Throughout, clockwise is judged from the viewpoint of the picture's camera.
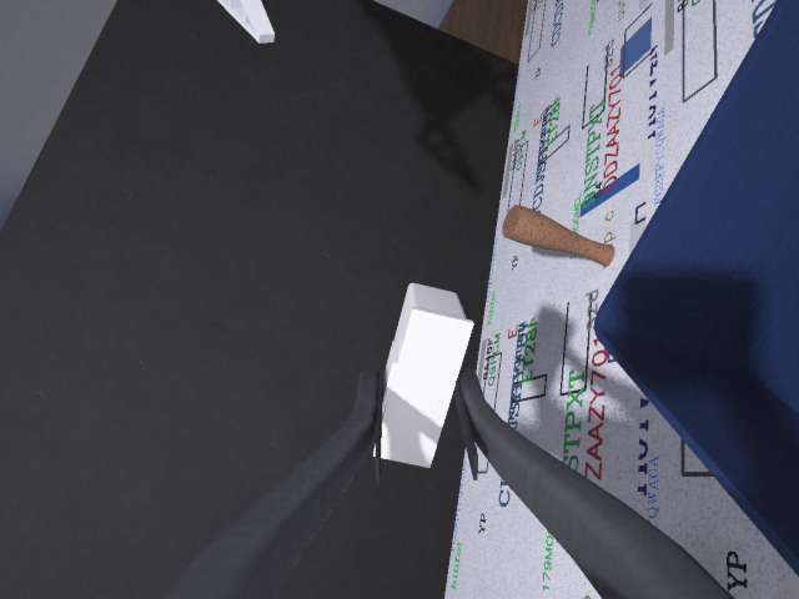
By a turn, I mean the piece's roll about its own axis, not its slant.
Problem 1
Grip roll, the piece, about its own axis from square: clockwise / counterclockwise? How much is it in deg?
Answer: 15° clockwise
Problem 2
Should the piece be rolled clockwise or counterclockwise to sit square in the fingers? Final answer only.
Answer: counterclockwise
